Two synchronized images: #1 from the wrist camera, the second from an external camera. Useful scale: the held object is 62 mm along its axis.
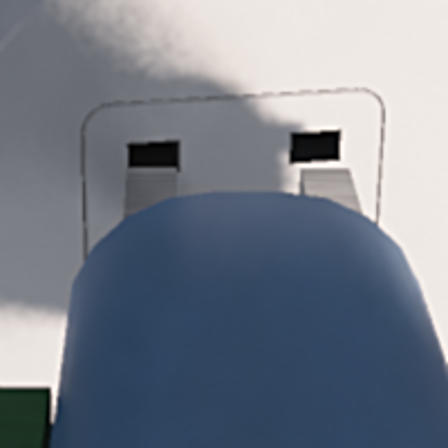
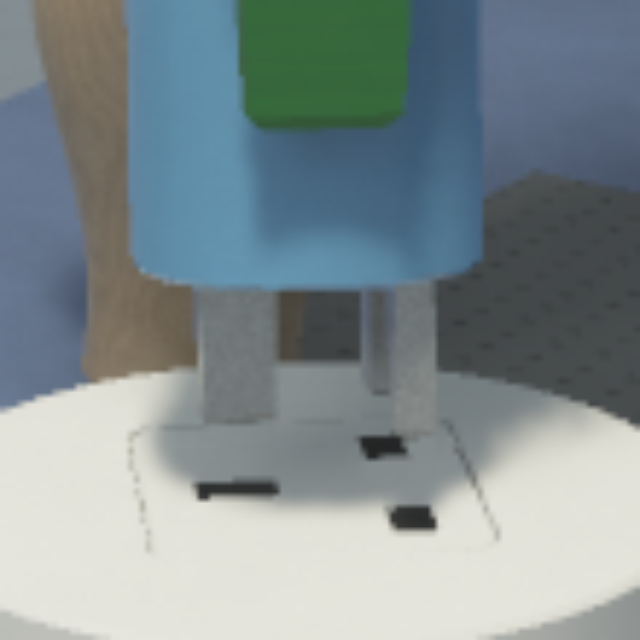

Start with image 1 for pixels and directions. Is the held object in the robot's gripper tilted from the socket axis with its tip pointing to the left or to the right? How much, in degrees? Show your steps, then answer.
Tip at (236,244)
30 mm back along its center line: (252,404)
If it were straight, that would be at (290,401)
The difference has a component of 36.6 px to the left
At about 9.45 px/mm, that's 36.6 / 9.45 = 3.9 mm
Its tail end leans asin(3.9 / 30) = 7° that way, so its tip points to the right
Final answer: 7 deg right
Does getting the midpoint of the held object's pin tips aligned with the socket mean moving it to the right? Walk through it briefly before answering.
Tip at (236,244), socket at (234,214)
Gap along the axis ≈ 7.5 mm
Pushed straight in, it lands at (225,214)
Its miss has a component of 7.6 px to the left
Scale that way ≈ 7.33 px/mm
Offset = 7.6 / 7.33 = 1.0 mm
Final answer: yes
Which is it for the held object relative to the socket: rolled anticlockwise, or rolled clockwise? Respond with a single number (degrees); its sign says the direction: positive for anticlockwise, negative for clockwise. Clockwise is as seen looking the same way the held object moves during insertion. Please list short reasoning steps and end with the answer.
Across its tip, its midline runs from (127,244) to (345,244)
Matched to the socket, that would run from (127,244) to (345,244)
So it's rolled about 0°
Final answer: 0
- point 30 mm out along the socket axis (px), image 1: (284,356)
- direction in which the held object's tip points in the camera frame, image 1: [0.00, -0.30, 0.95]
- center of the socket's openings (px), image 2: (307,486)
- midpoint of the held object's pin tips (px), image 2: (308,415)
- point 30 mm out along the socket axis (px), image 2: (310,213)
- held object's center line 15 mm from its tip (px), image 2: (306,274)
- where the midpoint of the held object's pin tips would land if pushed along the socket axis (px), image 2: (307,482)
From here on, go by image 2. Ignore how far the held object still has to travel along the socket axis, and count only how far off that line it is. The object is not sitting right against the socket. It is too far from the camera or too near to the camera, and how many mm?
Too far from the camera, by 1.1 mm.
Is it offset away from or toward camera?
Away
